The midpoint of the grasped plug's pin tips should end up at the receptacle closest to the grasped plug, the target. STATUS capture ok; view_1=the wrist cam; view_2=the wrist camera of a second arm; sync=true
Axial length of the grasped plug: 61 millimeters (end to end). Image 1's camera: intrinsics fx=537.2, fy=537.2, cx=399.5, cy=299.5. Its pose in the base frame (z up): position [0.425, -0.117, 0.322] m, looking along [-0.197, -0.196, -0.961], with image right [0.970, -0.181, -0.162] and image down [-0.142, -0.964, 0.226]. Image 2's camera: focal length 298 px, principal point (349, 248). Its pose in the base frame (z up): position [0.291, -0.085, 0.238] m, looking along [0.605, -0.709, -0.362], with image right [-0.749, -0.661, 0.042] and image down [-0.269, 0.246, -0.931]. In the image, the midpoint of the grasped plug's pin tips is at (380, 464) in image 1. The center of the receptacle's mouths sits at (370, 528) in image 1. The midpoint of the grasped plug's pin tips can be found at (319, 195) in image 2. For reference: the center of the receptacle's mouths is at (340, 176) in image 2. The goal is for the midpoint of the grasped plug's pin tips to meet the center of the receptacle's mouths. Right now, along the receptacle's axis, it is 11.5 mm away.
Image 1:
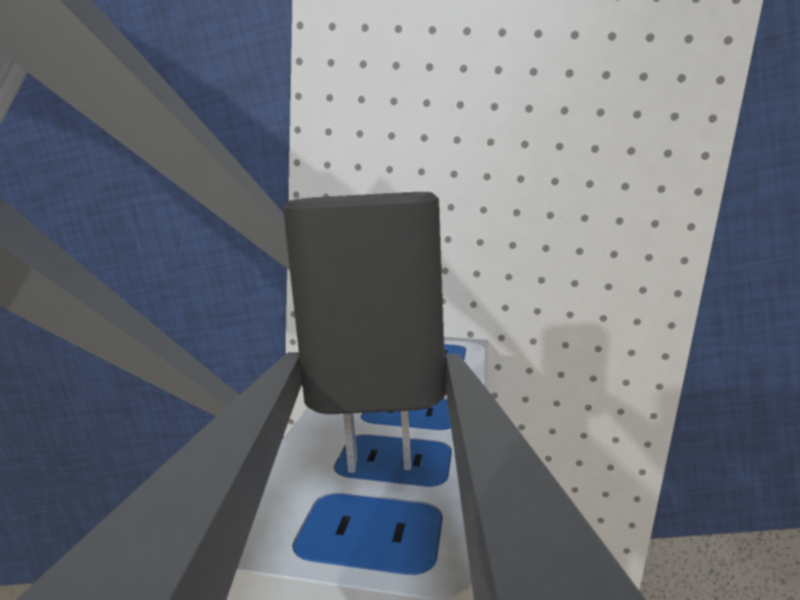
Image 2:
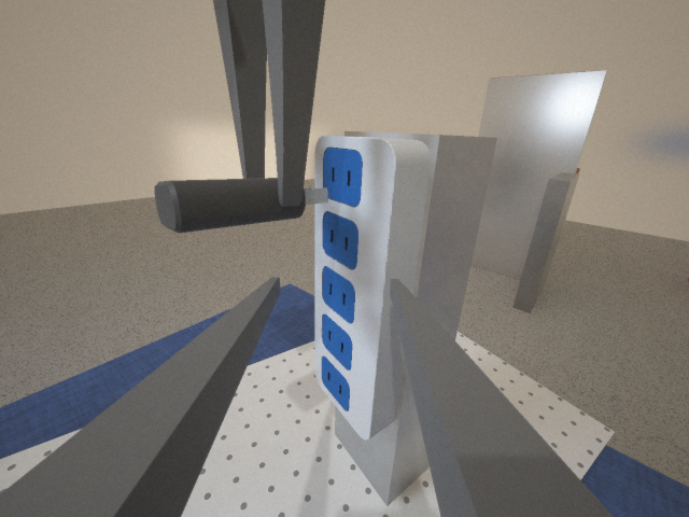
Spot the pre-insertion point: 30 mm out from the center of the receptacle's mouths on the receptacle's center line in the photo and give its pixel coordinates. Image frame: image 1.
(372, 404)
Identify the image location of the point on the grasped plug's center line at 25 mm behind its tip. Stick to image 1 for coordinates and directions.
(373, 363)
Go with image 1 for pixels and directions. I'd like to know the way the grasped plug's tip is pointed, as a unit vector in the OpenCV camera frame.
[0.05, 0.97, 0.25]
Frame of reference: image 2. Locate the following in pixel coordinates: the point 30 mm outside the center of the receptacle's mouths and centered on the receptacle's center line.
(280, 180)
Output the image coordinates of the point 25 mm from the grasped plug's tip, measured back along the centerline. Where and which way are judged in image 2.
(268, 198)
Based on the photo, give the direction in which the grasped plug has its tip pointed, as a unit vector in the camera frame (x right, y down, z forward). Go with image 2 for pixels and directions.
[0.75, -0.17, 0.63]
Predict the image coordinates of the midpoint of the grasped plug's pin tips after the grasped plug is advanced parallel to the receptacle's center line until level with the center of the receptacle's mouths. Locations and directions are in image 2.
(339, 193)
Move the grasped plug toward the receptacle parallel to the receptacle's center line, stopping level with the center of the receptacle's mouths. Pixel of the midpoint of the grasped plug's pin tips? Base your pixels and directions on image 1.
(379, 508)
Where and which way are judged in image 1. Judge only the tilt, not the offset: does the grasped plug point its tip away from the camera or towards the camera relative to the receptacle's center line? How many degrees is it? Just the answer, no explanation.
Away, 1°
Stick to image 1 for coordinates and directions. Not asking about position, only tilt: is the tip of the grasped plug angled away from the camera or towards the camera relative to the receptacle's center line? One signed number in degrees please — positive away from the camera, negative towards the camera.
1
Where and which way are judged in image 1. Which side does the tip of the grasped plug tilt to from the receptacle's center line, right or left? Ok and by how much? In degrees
Right, 4°
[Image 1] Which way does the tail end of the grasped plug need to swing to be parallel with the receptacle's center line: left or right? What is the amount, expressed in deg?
Right, 4°
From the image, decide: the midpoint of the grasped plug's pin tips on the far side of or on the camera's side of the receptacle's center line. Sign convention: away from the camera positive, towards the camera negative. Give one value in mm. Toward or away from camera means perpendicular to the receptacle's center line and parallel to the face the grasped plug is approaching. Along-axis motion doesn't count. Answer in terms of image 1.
7.6
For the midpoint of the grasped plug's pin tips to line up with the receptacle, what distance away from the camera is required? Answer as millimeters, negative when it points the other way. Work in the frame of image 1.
-7.6
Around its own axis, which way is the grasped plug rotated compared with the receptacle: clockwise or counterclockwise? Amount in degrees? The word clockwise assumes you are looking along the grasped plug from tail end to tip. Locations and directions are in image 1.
Counterclockwise, 9°
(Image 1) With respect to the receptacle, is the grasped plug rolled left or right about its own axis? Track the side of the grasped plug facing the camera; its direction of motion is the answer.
Right
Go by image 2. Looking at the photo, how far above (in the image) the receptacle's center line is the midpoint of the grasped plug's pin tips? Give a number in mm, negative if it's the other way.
-7.6
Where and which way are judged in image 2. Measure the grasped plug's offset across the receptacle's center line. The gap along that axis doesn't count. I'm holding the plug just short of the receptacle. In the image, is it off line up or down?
down
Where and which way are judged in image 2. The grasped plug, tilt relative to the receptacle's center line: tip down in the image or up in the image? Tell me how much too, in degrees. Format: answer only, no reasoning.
Down, 1°
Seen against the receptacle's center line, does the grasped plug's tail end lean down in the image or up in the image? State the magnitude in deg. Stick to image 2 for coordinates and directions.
Up, 1°
